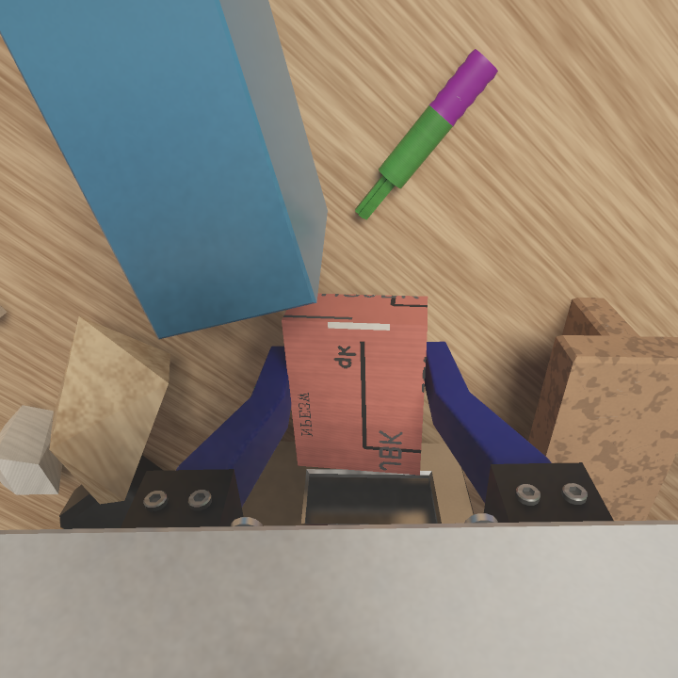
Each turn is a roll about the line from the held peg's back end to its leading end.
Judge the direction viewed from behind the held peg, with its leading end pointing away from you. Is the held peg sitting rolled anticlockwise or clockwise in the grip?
clockwise
